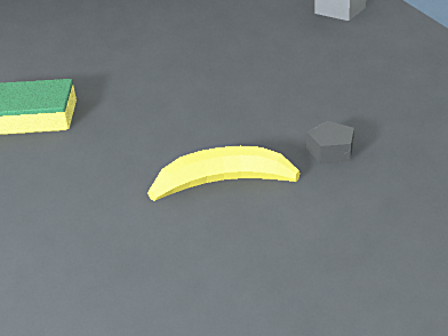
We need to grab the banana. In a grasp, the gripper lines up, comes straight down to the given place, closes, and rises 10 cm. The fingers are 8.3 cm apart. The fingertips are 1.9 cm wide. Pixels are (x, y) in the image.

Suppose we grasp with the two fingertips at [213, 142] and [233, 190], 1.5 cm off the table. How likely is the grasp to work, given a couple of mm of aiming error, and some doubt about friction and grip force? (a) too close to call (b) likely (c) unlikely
a
